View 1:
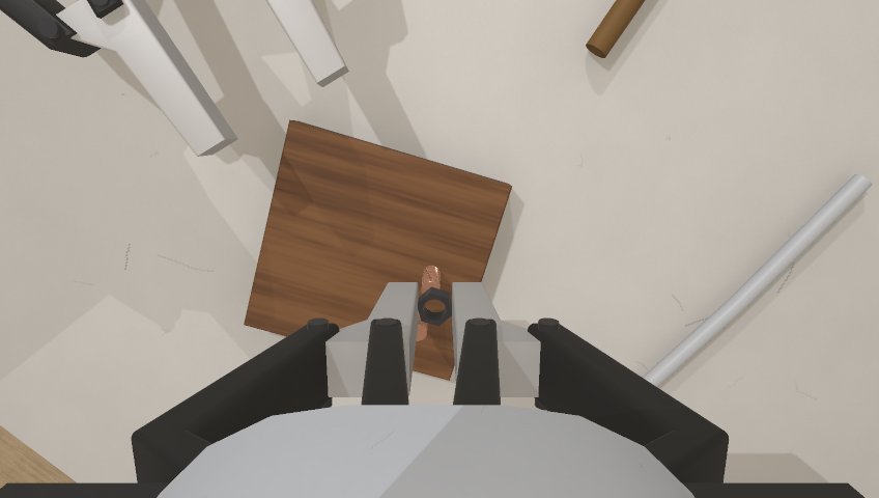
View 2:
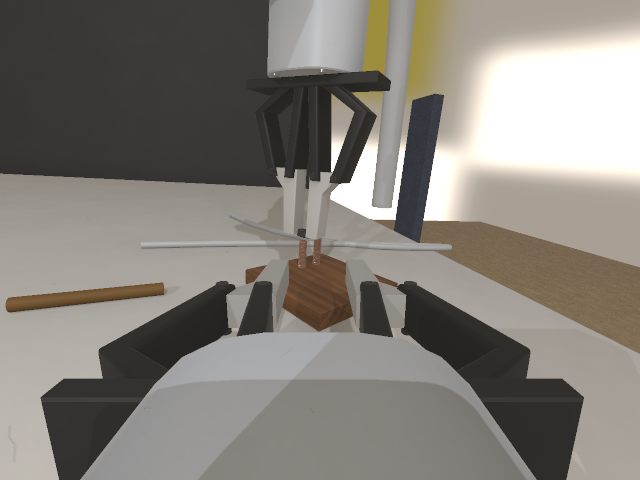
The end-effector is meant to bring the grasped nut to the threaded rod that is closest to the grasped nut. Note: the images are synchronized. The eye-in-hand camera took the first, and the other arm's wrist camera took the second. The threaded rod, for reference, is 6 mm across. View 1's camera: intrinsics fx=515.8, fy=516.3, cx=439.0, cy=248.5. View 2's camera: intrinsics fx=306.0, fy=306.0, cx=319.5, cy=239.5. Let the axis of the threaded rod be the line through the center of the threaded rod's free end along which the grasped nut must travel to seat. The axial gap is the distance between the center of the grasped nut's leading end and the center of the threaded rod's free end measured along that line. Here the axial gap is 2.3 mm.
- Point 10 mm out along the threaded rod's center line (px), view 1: (430, 300)
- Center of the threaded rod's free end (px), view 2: (303, 240)
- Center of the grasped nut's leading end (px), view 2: (304, 236)
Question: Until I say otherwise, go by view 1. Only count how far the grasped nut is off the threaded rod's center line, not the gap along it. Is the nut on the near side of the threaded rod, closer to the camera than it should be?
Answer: No
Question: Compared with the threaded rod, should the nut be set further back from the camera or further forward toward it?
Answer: Further forward
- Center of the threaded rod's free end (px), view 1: (430, 290)
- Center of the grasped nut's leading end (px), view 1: (435, 302)
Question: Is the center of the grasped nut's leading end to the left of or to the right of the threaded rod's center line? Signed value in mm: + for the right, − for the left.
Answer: 1.7
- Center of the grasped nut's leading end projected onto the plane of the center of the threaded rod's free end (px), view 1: (435, 300)
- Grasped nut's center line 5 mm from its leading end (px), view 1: (434, 309)
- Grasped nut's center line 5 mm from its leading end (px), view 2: (305, 230)
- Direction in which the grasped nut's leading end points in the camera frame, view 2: [-0.19, 0.97, 0.18]
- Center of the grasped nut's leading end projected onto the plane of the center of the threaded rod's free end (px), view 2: (304, 239)
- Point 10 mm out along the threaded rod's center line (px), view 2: (304, 227)
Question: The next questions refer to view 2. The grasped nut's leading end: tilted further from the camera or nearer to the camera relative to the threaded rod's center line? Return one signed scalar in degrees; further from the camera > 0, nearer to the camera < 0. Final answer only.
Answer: -4.2
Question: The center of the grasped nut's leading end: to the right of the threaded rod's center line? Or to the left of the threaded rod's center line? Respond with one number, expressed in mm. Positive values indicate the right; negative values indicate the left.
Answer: 0.4
